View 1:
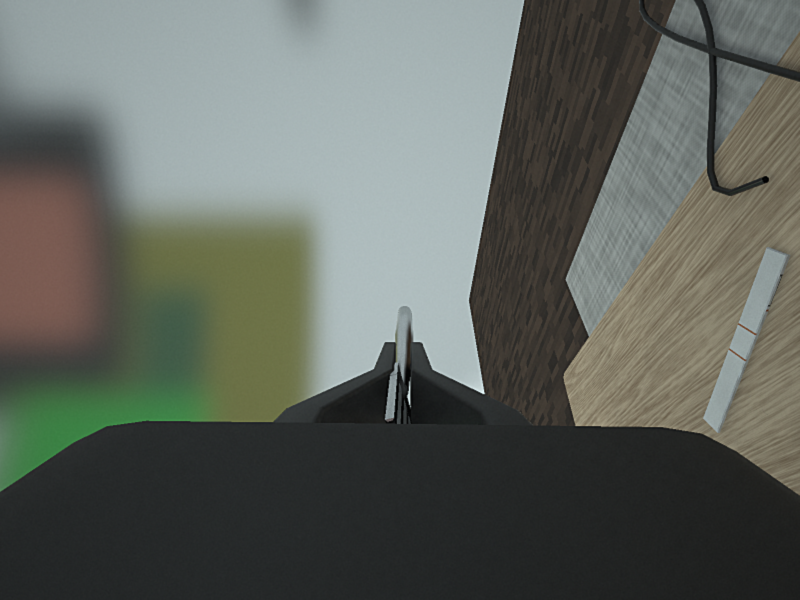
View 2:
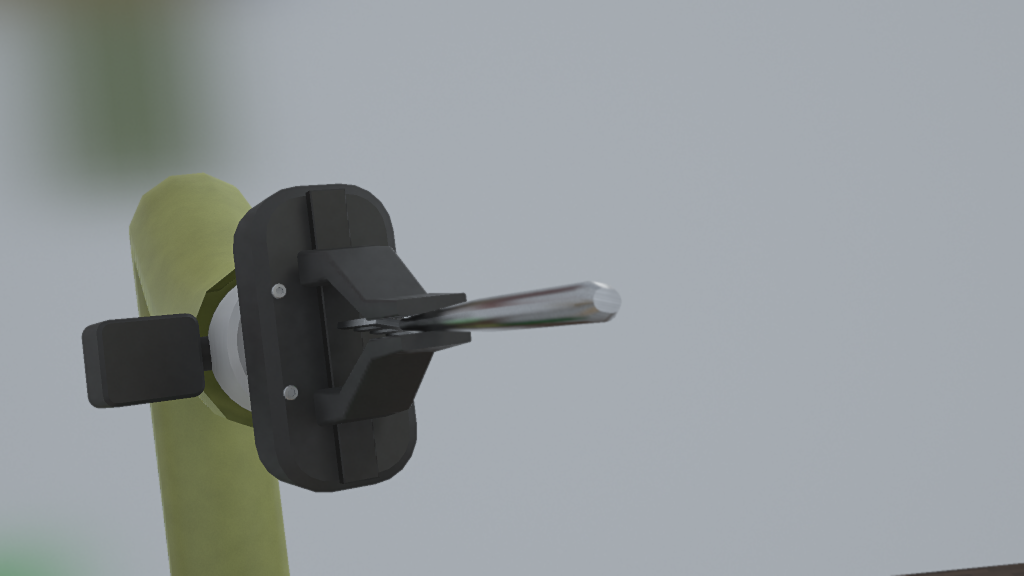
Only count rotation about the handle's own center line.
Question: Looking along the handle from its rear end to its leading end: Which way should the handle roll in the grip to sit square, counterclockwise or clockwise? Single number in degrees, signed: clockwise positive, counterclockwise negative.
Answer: 15.1
